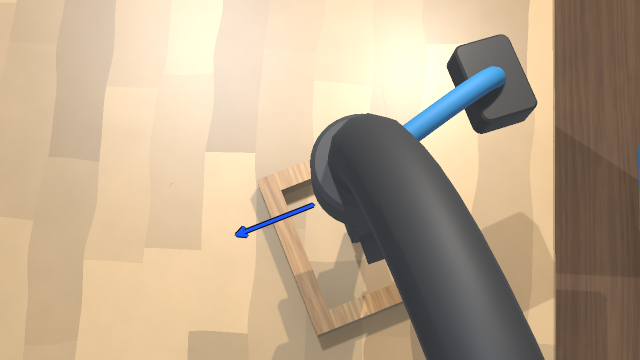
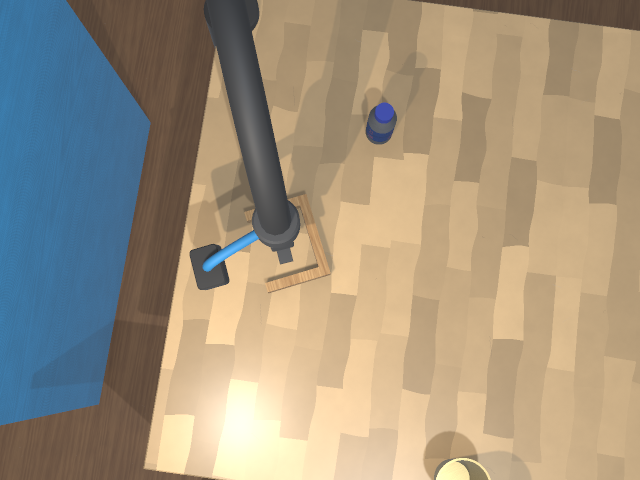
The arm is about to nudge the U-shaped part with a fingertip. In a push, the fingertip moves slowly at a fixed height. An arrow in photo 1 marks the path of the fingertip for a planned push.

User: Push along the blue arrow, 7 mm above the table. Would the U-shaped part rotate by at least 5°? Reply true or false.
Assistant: true
